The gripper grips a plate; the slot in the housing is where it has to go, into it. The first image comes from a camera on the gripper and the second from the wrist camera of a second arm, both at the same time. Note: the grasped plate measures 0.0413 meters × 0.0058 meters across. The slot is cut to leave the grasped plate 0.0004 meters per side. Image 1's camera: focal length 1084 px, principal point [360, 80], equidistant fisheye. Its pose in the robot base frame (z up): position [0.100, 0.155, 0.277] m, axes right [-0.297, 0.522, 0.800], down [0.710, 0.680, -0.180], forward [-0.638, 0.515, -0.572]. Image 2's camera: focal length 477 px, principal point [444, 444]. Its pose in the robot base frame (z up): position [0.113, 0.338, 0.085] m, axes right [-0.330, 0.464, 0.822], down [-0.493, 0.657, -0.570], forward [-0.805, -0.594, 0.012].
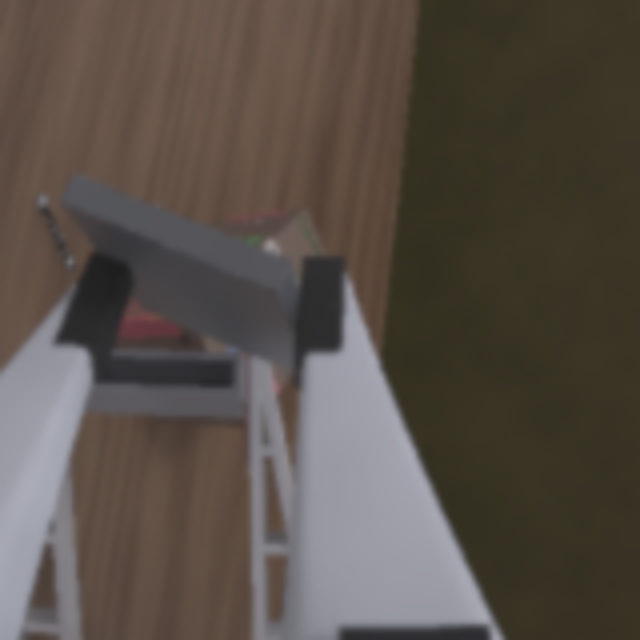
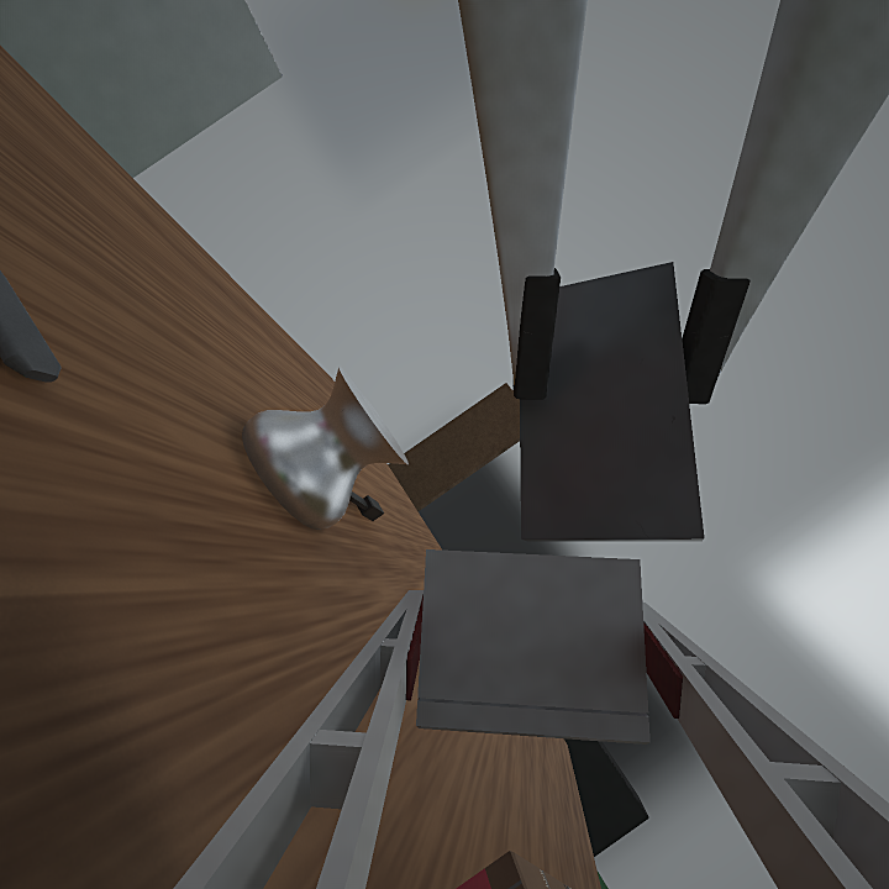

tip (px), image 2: [607, 540]
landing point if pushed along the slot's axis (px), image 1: [229, 337]
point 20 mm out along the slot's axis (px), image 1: [125, 352]
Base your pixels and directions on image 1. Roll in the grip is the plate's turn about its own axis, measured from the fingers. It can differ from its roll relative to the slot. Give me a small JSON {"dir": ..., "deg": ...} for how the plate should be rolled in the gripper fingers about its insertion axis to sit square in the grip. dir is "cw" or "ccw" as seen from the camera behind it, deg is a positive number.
{"dir": "ccw", "deg": 22}
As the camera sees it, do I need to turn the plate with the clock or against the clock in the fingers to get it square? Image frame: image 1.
against
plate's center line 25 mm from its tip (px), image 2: [601, 441]
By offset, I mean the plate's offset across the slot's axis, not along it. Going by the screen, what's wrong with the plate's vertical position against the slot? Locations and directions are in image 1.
It's high
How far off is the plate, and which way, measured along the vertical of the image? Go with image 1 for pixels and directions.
8.7 mm toward the top
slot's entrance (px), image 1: [143, 371]
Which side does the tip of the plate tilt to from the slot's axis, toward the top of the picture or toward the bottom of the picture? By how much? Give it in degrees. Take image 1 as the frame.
1° down
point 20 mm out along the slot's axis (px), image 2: [529, 468]
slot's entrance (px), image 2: [528, 555]
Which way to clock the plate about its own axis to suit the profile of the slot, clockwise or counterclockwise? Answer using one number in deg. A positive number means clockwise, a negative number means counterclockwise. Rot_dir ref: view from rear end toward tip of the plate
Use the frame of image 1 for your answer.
-22
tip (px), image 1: [227, 332]
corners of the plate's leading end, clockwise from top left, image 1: [152, 287], [316, 354], [306, 377], [141, 309]
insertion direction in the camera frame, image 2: [-0.05, 0.97, -0.26]
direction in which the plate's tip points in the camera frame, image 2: [-0.03, 0.96, -0.27]
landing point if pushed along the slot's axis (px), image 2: [608, 560]
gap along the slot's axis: 0.0047 m
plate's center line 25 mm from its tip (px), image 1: [211, 303]
